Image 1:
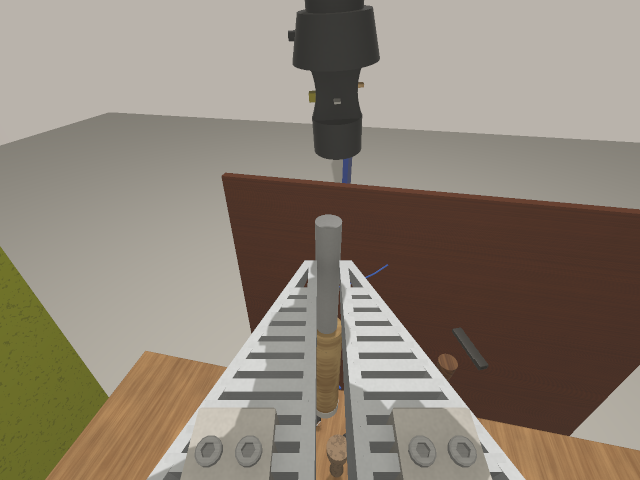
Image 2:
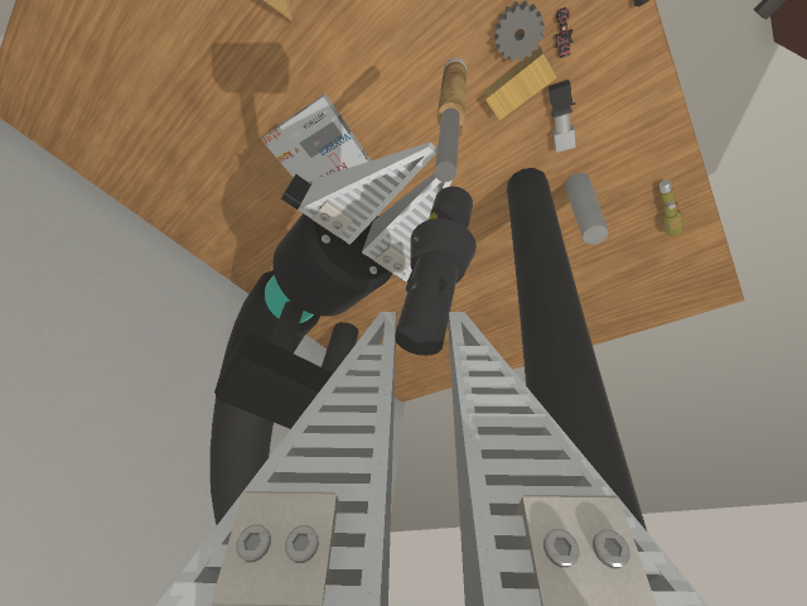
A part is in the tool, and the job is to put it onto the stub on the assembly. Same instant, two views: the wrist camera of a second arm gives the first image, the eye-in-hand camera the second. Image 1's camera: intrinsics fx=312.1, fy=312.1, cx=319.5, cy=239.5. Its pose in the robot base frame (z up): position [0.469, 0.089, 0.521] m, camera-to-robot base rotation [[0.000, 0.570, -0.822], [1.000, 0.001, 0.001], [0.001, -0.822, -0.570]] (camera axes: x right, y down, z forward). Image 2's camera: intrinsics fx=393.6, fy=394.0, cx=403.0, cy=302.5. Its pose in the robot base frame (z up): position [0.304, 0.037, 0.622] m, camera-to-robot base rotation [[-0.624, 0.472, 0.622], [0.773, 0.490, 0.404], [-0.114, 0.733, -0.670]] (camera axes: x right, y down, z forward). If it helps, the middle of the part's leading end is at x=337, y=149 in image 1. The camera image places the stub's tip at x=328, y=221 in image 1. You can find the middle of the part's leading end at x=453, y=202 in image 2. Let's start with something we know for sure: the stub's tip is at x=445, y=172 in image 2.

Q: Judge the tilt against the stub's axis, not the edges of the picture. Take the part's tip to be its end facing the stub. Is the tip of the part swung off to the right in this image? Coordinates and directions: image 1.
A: Yes.
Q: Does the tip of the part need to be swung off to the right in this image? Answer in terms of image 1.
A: No.
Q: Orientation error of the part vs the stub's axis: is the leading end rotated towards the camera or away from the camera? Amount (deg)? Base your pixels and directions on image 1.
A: 6° away
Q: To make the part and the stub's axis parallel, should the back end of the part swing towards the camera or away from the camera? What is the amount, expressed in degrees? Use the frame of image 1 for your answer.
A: 6° away
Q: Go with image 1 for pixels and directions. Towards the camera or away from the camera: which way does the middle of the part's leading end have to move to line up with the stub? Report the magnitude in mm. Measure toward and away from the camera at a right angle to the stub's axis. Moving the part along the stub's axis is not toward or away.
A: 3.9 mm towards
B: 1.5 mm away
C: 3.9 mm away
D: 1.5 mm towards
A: A
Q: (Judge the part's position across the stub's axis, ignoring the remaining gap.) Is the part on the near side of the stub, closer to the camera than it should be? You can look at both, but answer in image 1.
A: No
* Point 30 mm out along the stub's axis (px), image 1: x=330, y=137
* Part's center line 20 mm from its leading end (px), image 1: x=336, y=82
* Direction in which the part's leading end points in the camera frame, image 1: [0.06, 0.75, 0.66]
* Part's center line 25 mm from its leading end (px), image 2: x=443, y=244
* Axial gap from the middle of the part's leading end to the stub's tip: 25.0 mm
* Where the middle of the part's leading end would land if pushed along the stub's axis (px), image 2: x=455, y=170
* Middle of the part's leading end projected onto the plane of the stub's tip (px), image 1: x=335, y=216
